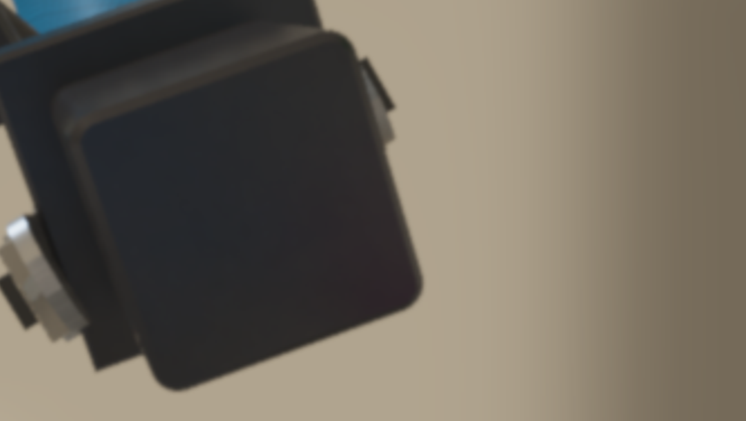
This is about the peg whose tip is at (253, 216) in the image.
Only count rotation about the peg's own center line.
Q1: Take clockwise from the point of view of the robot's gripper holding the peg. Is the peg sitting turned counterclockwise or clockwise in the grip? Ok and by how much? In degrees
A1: counterclockwise, 12°
